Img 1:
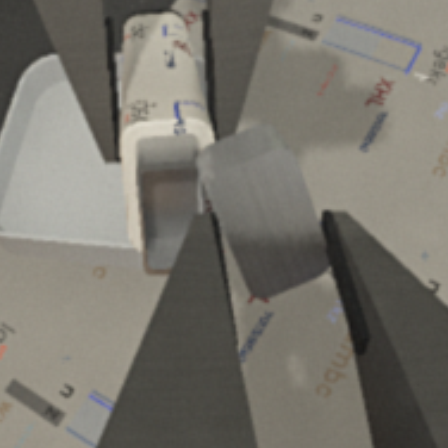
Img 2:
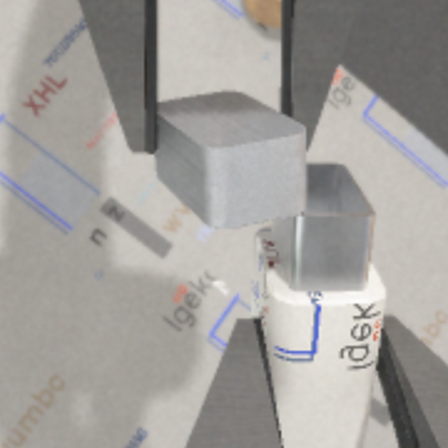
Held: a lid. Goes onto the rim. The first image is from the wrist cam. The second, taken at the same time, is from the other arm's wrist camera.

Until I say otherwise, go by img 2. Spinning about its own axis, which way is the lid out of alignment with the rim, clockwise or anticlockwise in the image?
It's out anticlockwise.

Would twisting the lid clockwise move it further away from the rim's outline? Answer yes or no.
No

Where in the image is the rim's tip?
(322, 187)

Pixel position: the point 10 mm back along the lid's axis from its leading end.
(224, 134)

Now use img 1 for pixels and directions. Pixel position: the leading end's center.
(256, 196)

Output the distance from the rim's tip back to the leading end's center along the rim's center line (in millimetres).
1.2

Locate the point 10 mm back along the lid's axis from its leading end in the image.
(268, 219)

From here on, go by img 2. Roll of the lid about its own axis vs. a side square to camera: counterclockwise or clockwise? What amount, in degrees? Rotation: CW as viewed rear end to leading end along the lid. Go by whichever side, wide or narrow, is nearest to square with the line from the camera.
22° counterclockwise

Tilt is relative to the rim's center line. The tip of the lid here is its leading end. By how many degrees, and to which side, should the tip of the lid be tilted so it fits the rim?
4° to the left

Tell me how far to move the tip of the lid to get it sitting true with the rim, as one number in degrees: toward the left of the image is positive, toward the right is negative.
4°

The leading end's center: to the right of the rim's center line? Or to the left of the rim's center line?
left

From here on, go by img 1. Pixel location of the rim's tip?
(173, 220)

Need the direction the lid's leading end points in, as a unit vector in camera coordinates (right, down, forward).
[-0.12, -0.39, 0.91]

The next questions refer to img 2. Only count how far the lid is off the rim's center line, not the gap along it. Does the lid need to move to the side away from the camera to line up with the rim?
Yes

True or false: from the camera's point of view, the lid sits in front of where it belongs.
True

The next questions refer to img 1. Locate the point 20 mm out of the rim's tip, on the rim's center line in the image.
(178, 272)

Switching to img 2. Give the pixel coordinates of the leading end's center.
(228, 191)

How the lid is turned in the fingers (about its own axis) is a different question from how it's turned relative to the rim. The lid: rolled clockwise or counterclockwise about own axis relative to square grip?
counterclockwise

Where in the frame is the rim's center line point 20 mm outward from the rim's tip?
(329, 77)

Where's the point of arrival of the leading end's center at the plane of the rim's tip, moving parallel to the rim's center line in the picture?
(227, 197)

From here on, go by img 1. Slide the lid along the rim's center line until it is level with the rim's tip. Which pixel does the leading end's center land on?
(255, 194)

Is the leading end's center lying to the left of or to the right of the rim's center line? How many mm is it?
17.6 mm right
